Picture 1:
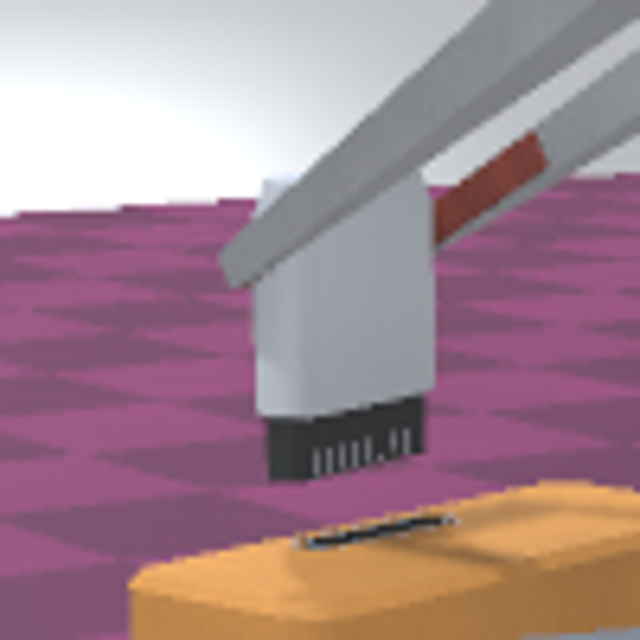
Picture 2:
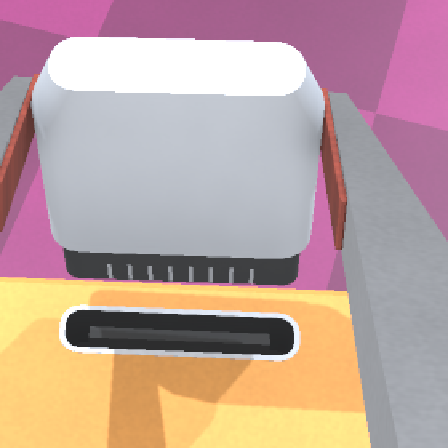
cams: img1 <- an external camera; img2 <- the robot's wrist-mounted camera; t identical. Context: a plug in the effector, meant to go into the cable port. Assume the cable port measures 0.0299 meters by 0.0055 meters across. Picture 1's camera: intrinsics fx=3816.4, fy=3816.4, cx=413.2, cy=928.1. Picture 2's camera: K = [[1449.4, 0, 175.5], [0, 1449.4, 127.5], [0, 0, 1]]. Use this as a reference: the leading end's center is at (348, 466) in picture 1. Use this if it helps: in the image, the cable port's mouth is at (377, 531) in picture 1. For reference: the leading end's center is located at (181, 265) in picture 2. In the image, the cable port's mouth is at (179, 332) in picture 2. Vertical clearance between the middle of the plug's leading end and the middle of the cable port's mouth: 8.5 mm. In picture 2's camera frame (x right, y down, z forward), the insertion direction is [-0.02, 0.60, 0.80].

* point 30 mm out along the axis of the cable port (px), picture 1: (377, 313)
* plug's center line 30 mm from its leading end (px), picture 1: (343, 247)
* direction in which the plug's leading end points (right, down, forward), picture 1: [0.02, 0.95, 0.31]
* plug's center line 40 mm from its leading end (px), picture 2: (176, 68)
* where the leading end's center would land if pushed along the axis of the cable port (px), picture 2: (180, 298)
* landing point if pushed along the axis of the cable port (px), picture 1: (348, 527)
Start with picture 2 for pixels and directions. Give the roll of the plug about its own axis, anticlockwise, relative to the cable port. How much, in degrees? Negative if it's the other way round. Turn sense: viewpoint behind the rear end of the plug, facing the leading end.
-1
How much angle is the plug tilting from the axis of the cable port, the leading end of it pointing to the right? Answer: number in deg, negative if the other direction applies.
+2
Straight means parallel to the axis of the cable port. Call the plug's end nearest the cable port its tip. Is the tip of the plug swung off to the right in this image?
Yes.
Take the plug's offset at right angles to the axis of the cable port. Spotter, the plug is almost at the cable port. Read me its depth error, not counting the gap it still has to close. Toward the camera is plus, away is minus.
-5.1 mm
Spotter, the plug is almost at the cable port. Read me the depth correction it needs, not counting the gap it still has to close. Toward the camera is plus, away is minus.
+5.1 mm
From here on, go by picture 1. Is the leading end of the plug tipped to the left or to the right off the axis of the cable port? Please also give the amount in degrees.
right, 1°
